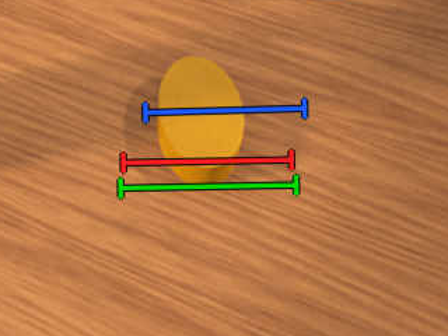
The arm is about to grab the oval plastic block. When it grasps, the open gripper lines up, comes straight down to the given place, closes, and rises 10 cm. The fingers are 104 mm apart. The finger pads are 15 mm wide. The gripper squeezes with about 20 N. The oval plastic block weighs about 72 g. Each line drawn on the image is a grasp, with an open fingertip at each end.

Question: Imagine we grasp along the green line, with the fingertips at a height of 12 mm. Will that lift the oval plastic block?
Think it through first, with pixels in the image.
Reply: Open fingertips: [120, 188] and [296, 185]
Way in: clear.
The fingers overlap it by 8 mm from their tips.
They only catch its edge, so the first finger pushes it aside.
Answer: No.
